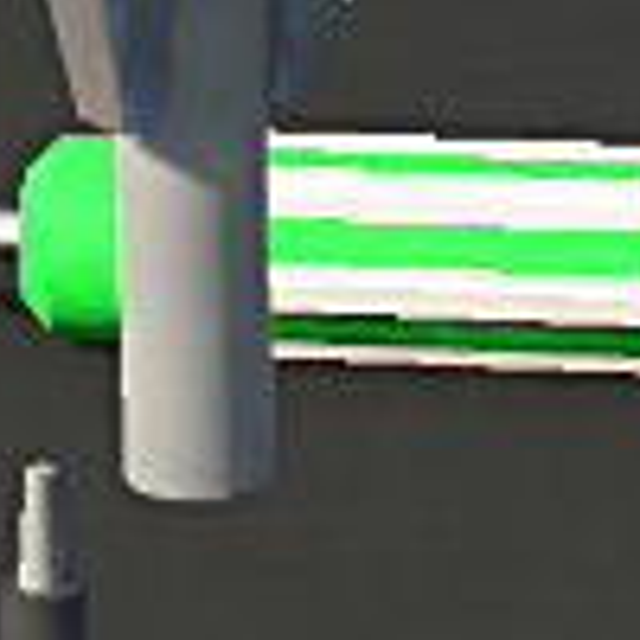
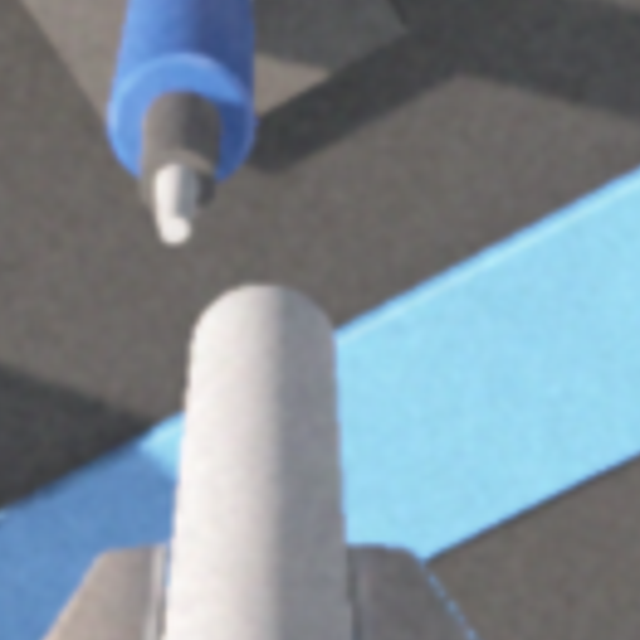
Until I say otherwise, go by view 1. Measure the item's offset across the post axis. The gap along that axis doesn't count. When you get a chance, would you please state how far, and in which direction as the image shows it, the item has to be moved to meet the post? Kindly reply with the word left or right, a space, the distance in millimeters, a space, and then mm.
left 11 mm

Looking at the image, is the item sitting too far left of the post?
No

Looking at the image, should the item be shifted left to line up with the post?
Yes

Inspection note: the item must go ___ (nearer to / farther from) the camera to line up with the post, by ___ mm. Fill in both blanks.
Farther from, 2 mm

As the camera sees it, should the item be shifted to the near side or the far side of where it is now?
the far side
